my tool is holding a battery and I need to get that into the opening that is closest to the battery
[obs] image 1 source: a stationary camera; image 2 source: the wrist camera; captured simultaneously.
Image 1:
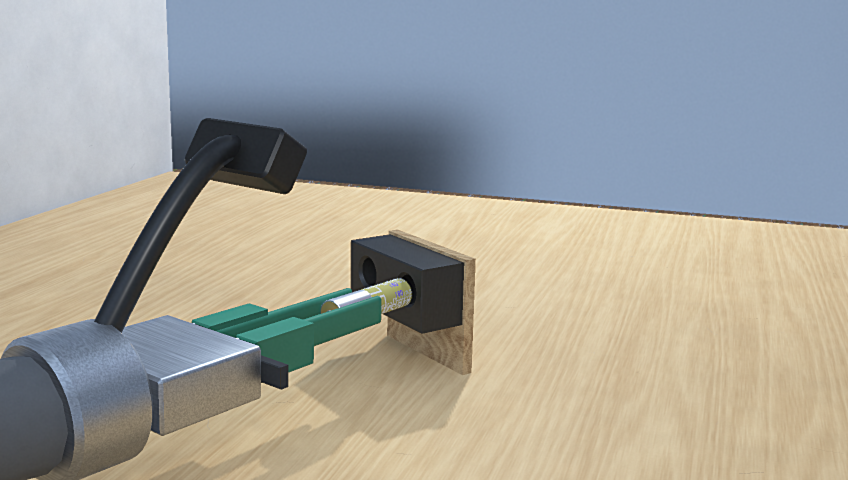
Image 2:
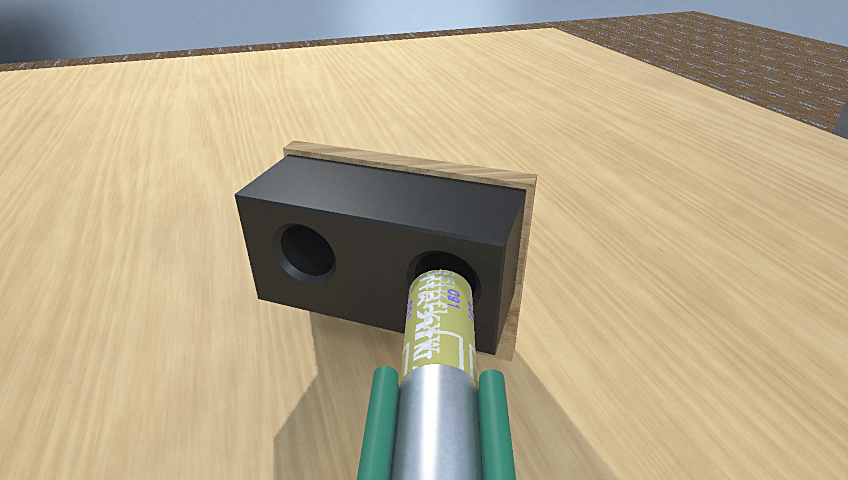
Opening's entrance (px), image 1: (406, 289)
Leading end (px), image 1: (400, 292)
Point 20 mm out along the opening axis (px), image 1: (379, 294)
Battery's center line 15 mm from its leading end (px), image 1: (385, 297)
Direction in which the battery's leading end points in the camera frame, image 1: [0.62, -0.17, 0.77]
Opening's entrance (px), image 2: (443, 283)
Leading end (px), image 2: (440, 294)
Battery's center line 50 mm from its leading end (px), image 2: (437, 444)
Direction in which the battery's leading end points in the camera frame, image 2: [0.04, -0.54, 0.84]
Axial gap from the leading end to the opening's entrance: 4.2 mm
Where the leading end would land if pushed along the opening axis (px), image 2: (444, 285)
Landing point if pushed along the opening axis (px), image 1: (406, 291)

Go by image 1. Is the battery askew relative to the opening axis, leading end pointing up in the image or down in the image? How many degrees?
Up, 5°

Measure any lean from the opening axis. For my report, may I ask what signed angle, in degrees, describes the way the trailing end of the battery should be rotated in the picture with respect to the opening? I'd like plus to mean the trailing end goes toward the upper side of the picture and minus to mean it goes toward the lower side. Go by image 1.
+5°

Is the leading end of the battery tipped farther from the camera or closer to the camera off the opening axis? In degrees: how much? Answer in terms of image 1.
Farther, 16°

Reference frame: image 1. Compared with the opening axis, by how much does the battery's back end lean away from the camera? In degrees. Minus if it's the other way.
-16

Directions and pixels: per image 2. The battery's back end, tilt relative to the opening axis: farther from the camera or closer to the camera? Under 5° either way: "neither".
Closer
